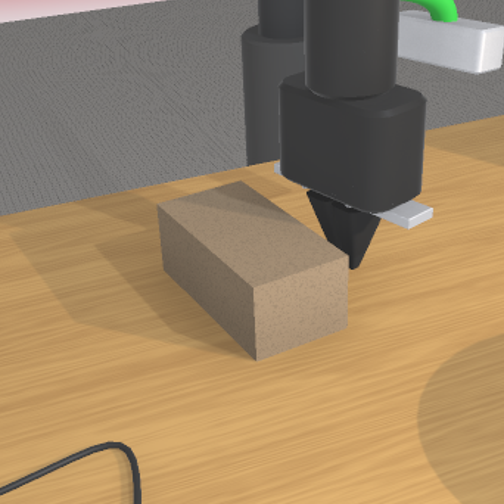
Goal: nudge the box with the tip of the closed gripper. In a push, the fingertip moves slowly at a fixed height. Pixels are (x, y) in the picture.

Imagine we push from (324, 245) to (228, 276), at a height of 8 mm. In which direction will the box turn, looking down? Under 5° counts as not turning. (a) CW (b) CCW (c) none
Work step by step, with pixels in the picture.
In the picture, it goes mostly left.
The center of mass is at (248, 263). Projected to the push's height, it's at (249, 285).
The push's line passes above the center of mass.
Pushing left, above the center of mass, turns it counterclockwise.
Answer: b
